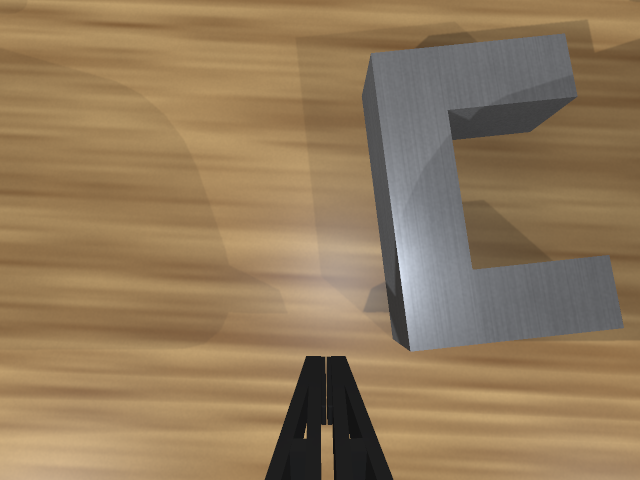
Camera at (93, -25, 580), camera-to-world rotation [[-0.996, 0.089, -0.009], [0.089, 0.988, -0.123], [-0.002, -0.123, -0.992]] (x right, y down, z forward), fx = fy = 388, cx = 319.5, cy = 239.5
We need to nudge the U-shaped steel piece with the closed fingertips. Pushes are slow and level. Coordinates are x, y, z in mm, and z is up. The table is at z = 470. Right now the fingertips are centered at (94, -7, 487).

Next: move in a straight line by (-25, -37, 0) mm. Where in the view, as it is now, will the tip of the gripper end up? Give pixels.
(414, 199)

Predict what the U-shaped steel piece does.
It slides along with almost no turn.

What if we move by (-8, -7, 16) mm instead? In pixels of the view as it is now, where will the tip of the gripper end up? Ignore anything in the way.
(367, 341)

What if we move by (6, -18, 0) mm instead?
(293, 288)

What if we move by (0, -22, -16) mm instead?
(317, 272)

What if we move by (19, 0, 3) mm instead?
(243, 375)
